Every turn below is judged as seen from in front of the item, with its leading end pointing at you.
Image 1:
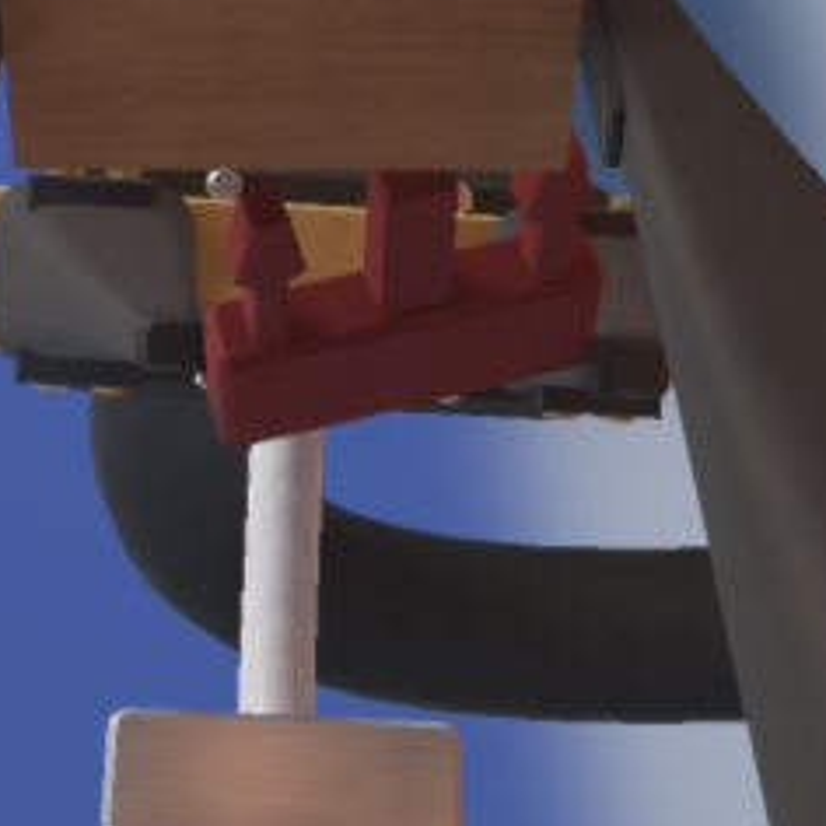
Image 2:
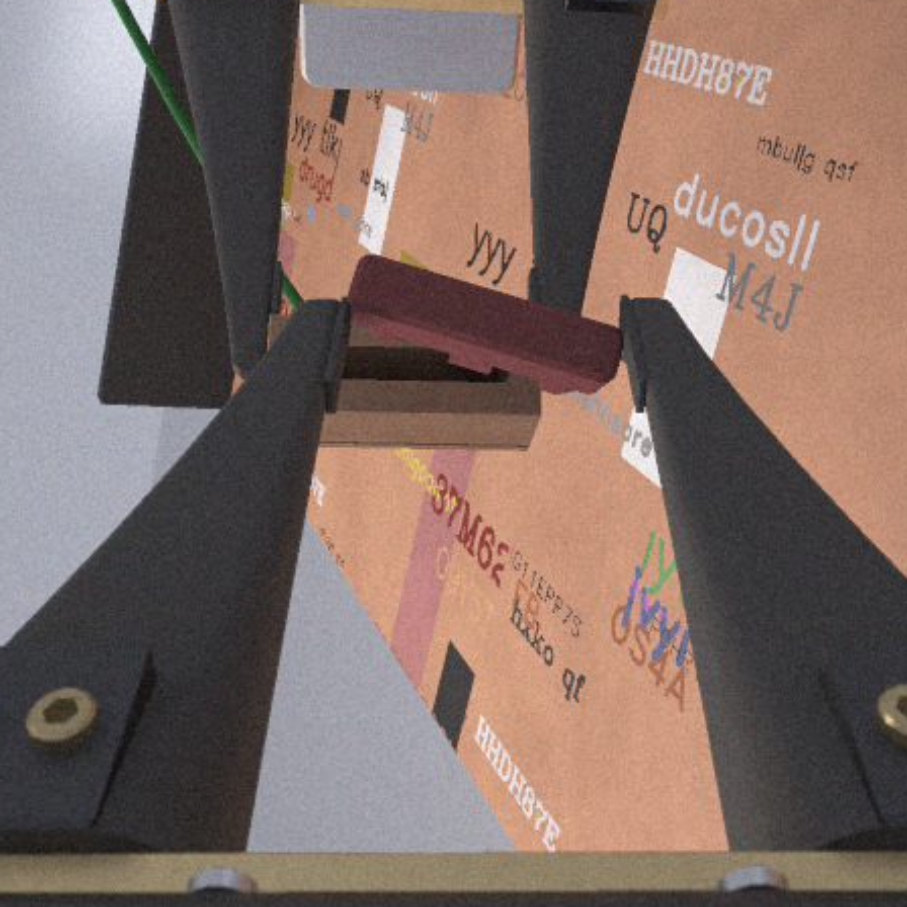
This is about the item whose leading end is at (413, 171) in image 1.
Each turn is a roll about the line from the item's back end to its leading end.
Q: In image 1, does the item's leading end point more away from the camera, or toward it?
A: Toward

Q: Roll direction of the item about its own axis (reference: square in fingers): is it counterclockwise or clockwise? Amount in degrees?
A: 16° counterclockwise
